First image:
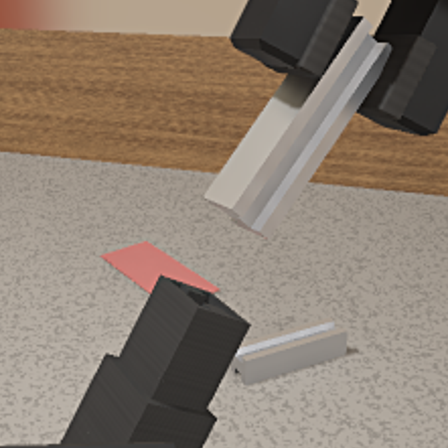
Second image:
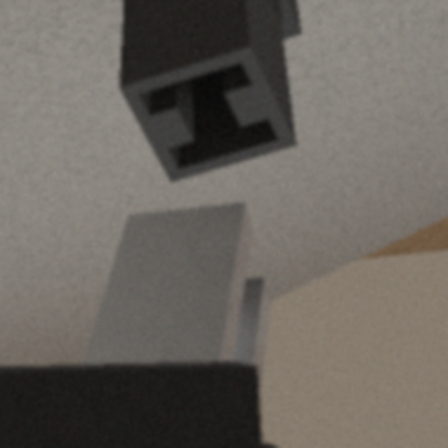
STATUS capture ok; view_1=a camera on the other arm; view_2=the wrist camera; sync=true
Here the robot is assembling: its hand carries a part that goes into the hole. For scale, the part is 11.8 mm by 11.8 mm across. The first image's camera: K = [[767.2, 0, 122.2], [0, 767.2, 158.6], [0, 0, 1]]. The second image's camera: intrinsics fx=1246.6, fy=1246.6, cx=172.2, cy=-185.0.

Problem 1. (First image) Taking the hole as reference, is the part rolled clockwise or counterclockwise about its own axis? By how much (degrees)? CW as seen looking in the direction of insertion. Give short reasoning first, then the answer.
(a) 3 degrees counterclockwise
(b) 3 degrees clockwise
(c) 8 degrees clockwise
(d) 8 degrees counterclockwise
Across its tip, its midline runs from (216, 203) to (253, 233)
Matched to the hole, that would run from (218, 204) to (251, 232)
So it's rolled about 8° clockwise
Answer: c
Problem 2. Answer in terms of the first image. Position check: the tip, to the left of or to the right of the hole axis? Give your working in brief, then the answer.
Tip at (235, 218), hole at (205, 299)
Gap along the axis ≈ 18.1 mm
Pushed straight in, it lands at (196, 293)
Its miss has a component of 10.2 px left
Scale that way ≈ 4.79 px/mm
Offset = 10.2 / 4.79 = 2.1 mm
Answer: left
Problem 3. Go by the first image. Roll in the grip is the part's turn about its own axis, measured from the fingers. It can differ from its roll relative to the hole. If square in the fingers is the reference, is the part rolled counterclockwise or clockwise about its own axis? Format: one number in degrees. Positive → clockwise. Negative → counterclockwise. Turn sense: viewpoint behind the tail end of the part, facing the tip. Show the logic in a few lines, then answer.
Across its tip, its midline runs from (216, 203) to (253, 233)
Square in the fingers, that would run from (214, 202) to (256, 234)
So it's rolled about 13° counterclockwise
Answer: -13
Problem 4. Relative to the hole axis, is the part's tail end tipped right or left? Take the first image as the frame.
right
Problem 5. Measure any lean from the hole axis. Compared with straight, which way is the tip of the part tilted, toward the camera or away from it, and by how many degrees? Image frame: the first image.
Toward the camera, 12°
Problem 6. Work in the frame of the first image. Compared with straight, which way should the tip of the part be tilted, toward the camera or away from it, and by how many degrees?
Away from the camera, 12°
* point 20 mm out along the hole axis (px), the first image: (248, 215)
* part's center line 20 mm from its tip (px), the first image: (287, 141)
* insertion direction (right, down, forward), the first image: [-0.45, 0.89, 0.08]
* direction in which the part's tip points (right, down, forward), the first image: [-0.58, 0.81, -0.11]
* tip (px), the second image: (199, 259)
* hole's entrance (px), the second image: (209, 117)
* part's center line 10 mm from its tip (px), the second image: (185, 330)
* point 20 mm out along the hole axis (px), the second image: (214, 262)
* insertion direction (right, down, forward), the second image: [0.00, -0.49, 0.87]
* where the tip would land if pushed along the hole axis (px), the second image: (196, 129)
